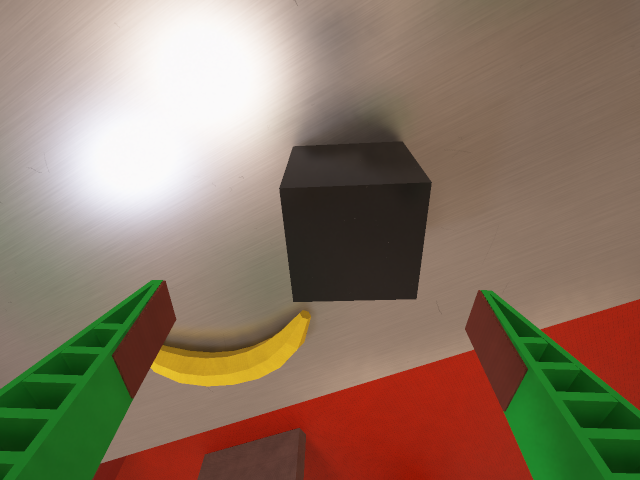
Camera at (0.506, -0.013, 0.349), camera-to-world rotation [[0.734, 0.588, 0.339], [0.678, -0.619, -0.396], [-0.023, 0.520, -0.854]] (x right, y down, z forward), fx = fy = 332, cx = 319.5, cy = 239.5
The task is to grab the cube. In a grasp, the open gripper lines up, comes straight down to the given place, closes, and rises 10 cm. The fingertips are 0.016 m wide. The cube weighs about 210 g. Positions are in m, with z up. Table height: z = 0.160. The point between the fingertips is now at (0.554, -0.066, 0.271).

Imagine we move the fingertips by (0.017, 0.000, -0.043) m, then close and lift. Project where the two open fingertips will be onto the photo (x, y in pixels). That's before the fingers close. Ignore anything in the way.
(244, 255) and (457, 261)

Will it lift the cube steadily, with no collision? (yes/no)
no

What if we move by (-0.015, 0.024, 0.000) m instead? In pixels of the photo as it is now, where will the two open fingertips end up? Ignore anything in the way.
(167, 224) and (515, 235)

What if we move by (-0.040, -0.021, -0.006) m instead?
(32, 256) and (332, 266)

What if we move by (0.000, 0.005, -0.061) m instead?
(230, 205) and (432, 211)

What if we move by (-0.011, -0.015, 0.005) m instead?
(107, 319) and (412, 329)

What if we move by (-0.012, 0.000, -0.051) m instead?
(194, 206) and (411, 212)

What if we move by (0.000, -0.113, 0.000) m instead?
(45, 438) and (253, 445)

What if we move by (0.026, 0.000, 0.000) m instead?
(238, 340) and (515, 349)
